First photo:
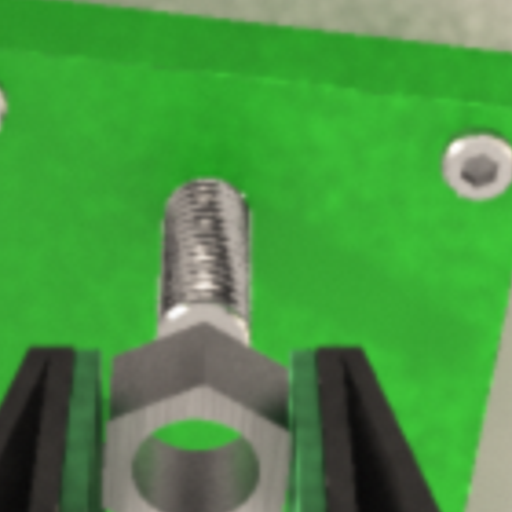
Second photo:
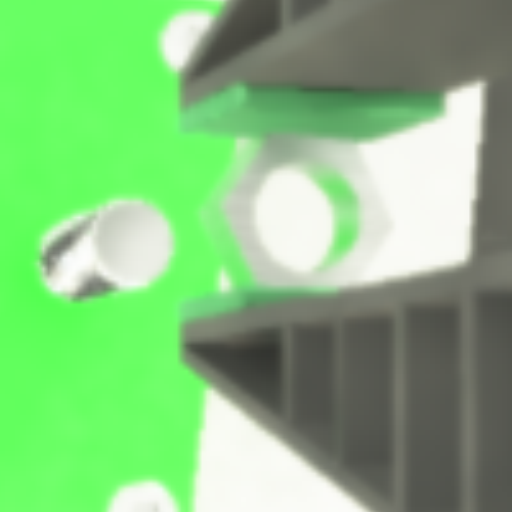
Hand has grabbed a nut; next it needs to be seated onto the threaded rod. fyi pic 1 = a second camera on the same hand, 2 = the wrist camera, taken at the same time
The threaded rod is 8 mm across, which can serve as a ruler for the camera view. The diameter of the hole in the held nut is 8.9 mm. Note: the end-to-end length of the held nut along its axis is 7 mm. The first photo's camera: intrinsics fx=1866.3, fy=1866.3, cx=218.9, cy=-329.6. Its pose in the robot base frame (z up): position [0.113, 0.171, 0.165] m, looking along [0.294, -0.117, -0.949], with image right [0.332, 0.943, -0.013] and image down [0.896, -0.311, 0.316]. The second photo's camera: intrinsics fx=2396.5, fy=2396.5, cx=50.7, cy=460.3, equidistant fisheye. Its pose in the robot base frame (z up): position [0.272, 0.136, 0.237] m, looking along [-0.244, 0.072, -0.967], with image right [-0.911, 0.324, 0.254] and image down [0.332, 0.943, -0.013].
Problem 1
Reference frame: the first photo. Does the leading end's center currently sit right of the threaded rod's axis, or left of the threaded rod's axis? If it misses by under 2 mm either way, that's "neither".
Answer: neither

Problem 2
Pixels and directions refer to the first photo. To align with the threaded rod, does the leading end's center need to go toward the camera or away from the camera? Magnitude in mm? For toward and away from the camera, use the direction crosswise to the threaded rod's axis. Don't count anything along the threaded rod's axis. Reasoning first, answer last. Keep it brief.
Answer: The first photo: leading end at (196, 401), threaded rod at (202, 343)
The second photo: leading end at (282, 224), threaded rod at (132, 242)
Let g be the gap along the axis, d the offset away from the first photo's camera, and s the offset to the right in the first photo
s ≈ -0.3 mm
In the first photo it looks 3.9 mm out along the axis: 0.62 g + 0.78 d = 3.9
In the second photo it looks 12.1 mm out along the axis: 0.3 g - 0.88 d - 0.35 s = 12.1
Solving: g = 16.4 mm, d = -8.0 mm
Answer: Away, 8.0 mm

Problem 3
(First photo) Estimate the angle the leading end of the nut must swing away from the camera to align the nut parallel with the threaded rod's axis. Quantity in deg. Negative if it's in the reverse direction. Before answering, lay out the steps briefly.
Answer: If it were straight, the nut would be seen about 40° from end-on
It's seen about 41° from end-on
Its tail end leans 41 - 40 = 1° away from the camera, so its leading end points toward the camera
Answer: 1
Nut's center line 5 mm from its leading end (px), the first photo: (196, 451)
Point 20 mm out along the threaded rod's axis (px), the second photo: (204, 216)
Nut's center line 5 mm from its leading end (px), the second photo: (301, 218)
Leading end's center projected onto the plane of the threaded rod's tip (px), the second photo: (218, 243)
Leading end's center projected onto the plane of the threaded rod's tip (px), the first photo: (201, 262)
